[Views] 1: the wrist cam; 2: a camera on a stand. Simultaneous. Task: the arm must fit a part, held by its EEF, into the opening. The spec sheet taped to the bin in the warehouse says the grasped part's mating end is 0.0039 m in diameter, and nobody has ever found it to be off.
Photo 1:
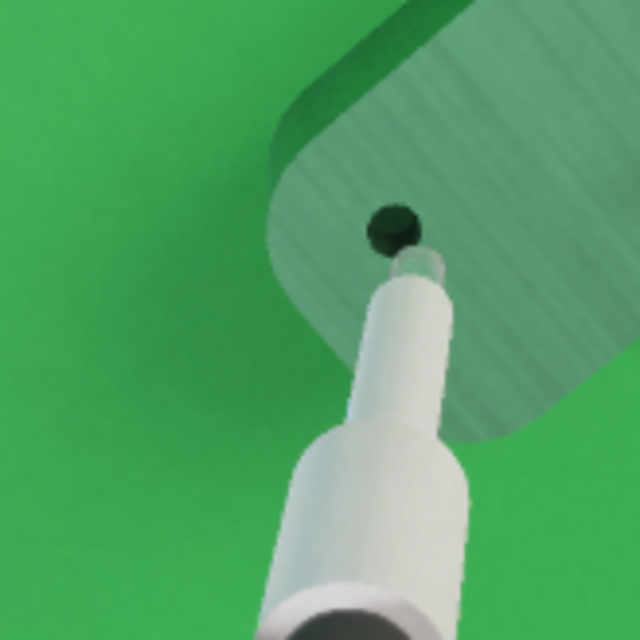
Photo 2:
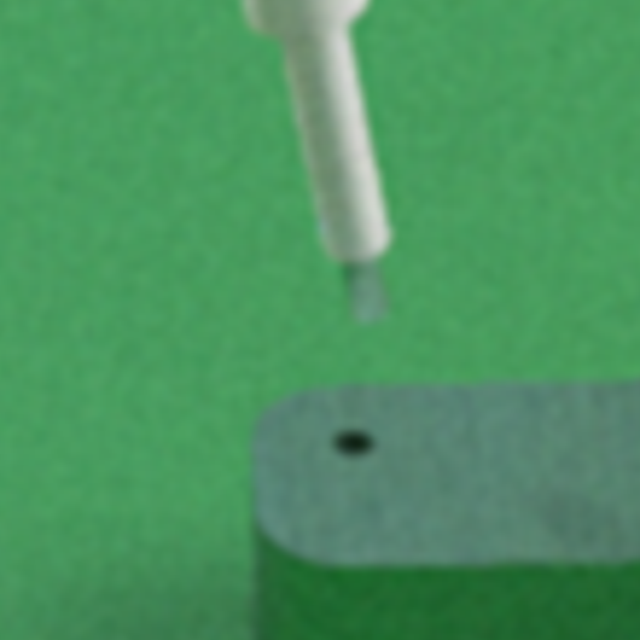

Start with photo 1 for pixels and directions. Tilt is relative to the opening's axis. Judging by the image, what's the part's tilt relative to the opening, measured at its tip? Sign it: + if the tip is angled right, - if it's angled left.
6.9°
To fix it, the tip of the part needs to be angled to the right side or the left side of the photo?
It needs to be angled to the left side.
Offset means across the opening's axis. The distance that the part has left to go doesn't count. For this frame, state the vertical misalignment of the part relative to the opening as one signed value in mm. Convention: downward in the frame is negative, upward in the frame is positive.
+0.9 mm
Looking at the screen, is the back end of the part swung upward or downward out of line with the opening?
downward
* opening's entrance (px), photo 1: (394, 231)
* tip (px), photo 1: (418, 268)
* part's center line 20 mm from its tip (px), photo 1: (398, 389)
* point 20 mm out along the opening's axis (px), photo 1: (407, 296)
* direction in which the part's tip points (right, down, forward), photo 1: [0.10, -0.55, 0.83]
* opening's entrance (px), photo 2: (352, 443)
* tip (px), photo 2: (370, 310)
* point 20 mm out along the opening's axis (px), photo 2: (357, 271)
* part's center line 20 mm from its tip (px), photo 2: (335, 140)
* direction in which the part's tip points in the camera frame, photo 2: [0.18, 0.67, 0.72]
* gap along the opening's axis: 15.5 mm
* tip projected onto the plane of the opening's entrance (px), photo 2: (366, 442)
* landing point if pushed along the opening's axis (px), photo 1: (407, 220)
